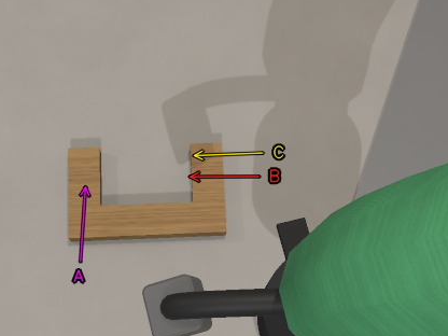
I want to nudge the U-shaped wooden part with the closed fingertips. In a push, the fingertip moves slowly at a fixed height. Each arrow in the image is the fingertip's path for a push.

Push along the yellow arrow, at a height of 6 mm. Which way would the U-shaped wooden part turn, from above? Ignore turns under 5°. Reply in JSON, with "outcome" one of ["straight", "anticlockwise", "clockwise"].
{"outcome": "anticlockwise"}
